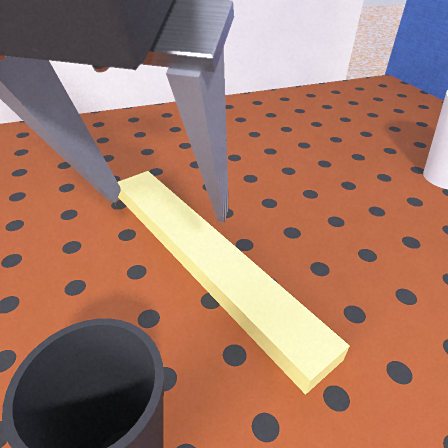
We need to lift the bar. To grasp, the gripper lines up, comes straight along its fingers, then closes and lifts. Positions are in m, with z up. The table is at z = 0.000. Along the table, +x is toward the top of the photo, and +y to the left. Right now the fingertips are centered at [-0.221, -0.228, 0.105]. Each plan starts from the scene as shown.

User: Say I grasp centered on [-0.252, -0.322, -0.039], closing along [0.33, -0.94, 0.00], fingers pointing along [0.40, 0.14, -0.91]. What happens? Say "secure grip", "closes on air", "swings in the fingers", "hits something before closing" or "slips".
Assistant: hits something before closing

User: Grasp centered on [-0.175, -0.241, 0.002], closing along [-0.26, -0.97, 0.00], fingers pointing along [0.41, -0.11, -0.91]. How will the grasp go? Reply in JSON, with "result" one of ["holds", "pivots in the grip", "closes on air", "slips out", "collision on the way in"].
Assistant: {"result": "collision on the way in"}

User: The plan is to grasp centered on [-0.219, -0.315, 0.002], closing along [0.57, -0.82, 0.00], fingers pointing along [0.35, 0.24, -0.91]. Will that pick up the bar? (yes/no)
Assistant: no
